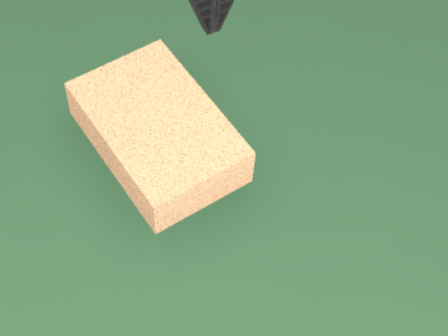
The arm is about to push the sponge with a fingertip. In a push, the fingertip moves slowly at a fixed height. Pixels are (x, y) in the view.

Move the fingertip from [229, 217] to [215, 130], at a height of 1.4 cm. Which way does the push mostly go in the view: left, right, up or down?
up

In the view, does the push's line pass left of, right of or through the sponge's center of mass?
Right of it

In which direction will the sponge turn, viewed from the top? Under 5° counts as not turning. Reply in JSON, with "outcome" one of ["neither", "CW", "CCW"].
{"outcome": "CCW"}
